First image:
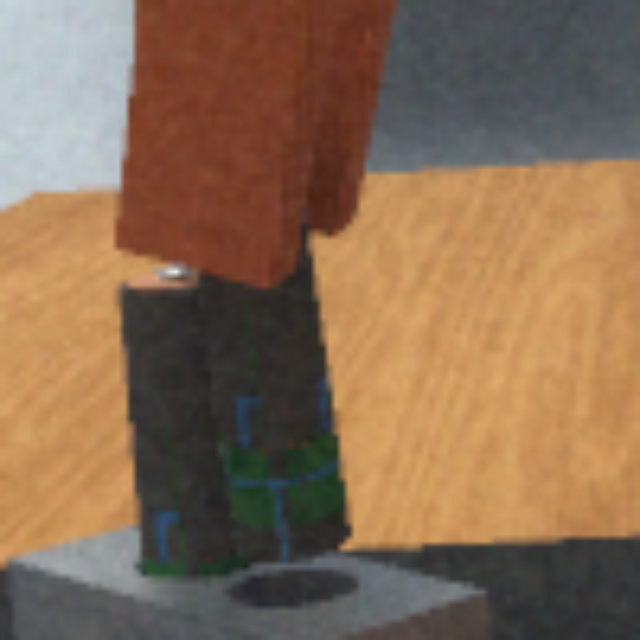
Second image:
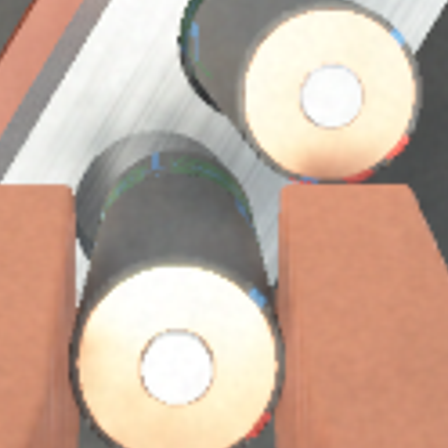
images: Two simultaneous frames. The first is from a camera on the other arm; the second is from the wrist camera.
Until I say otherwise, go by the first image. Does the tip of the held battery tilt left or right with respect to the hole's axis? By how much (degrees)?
right, 4°
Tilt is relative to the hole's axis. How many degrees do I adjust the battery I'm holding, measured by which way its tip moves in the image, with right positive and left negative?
-4°
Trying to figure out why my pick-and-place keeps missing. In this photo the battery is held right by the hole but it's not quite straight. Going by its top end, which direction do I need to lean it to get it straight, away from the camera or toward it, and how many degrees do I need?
Away from the camera, 4°
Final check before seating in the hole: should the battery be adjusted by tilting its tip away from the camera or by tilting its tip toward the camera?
It should be adjusted by tilting its tip 4° toward the camera.
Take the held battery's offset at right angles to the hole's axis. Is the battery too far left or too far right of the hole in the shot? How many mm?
Right, 0.6 mm
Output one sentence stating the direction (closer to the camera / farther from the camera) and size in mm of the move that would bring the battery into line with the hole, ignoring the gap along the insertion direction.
Move it 1.5 mm closer to the camera.
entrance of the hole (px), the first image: (293, 588)
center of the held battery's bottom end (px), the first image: (294, 544)
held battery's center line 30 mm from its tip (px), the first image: (260, 310)
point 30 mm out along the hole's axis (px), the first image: (274, 349)
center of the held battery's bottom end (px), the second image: (177, 224)
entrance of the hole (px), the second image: (155, 212)
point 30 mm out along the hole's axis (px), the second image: (185, 291)
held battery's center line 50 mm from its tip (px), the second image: (177, 364)
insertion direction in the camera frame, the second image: [-0.09, -0.10, 0.99]
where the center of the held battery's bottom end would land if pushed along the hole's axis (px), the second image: (172, 212)
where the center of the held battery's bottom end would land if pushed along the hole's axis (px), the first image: (297, 584)
